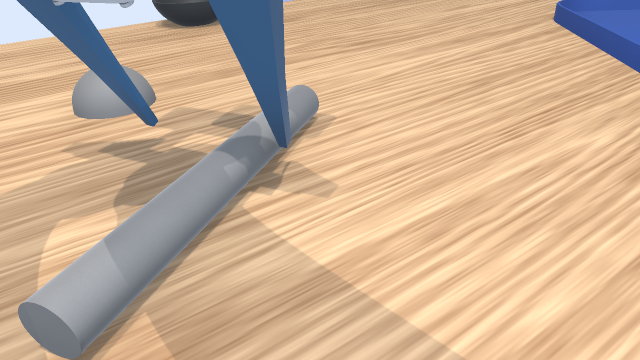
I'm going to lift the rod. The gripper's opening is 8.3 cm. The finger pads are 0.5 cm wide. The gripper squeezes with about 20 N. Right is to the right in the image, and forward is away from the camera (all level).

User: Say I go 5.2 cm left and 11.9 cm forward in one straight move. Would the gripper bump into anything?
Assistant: Yes.
